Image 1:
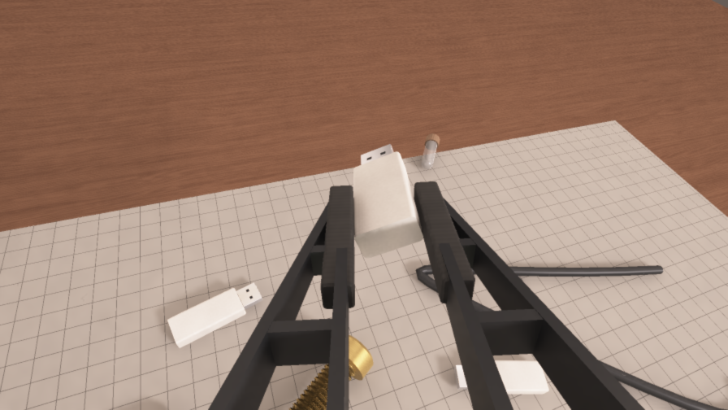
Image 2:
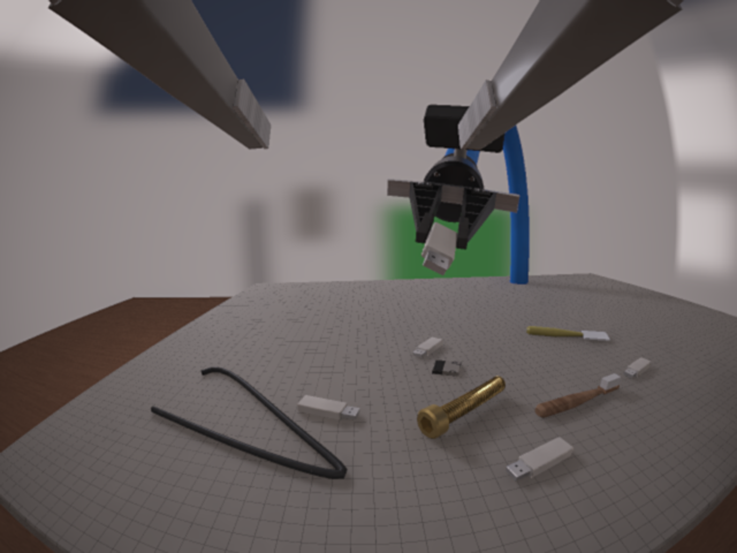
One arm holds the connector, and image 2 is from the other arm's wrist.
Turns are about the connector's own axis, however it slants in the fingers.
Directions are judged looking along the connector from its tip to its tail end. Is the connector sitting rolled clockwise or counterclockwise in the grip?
Clockwise
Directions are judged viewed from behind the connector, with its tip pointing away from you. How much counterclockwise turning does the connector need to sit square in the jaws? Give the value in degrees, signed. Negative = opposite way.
-20.2
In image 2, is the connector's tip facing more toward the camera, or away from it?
Toward
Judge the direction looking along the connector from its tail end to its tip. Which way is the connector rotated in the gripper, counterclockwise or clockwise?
Counterclockwise
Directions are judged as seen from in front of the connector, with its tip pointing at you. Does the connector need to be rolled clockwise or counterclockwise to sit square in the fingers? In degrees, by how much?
Counterclockwise, 20.2°
